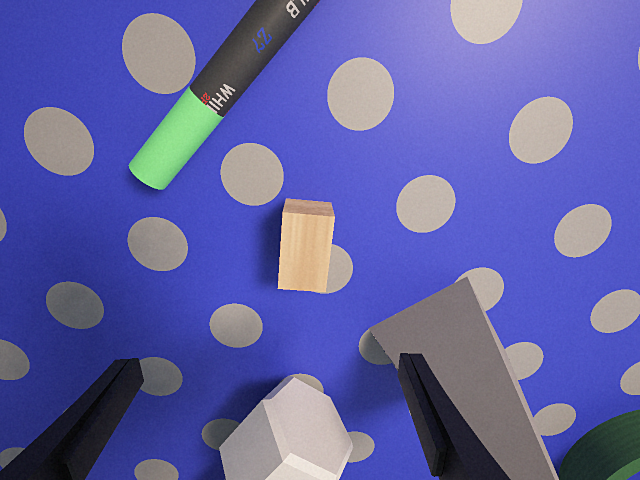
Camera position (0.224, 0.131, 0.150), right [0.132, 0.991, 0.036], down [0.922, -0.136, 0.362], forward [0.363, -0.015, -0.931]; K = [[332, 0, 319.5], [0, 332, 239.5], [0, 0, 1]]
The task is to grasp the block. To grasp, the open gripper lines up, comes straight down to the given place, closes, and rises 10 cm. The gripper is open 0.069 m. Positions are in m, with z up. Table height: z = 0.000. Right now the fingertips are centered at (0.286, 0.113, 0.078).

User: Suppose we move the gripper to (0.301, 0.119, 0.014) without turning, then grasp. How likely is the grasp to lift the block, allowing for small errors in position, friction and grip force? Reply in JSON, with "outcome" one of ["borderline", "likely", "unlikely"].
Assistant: {"outcome": "unlikely"}
